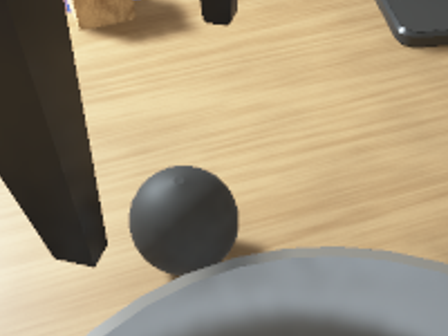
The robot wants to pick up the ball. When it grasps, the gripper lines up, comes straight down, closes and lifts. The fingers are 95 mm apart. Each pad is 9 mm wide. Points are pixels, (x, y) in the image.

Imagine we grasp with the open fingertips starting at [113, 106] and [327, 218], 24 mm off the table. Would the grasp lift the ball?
No.
